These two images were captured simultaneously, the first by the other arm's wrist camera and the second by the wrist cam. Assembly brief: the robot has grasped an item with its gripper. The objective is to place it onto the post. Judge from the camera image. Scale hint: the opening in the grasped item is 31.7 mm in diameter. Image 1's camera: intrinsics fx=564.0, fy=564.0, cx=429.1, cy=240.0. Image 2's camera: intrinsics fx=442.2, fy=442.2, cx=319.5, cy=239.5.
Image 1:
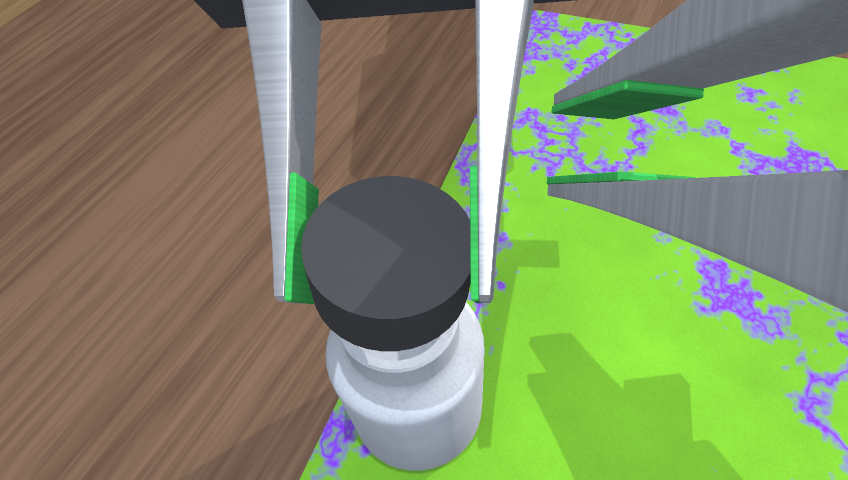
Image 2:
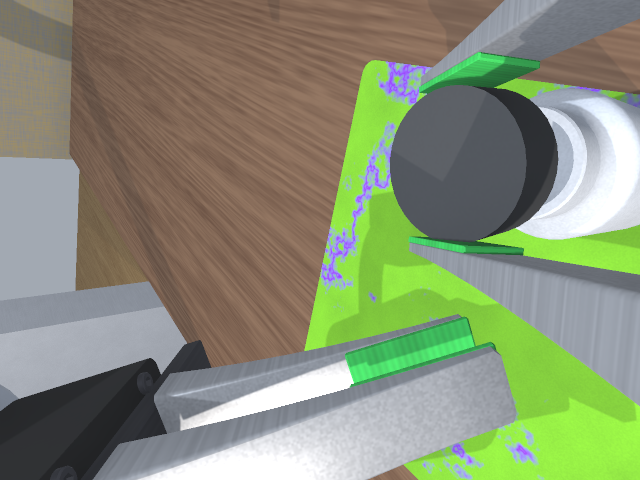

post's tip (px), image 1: [397, 313]
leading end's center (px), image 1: [391, 279]
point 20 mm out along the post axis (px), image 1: [387, 271]
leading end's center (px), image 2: [483, 163]
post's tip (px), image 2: [523, 163]
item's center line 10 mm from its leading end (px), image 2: [461, 165]
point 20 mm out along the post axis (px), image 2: [484, 160]
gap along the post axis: 18 mm
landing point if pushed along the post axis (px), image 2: [519, 165]
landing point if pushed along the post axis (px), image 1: [399, 317]
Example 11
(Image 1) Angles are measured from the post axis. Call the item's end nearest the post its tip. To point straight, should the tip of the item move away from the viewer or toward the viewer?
toward
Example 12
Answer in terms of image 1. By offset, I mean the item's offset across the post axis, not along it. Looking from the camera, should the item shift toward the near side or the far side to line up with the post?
Far side
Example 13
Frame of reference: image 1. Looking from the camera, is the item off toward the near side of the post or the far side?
Near side
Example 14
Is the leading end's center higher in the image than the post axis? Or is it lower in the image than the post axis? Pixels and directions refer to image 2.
lower
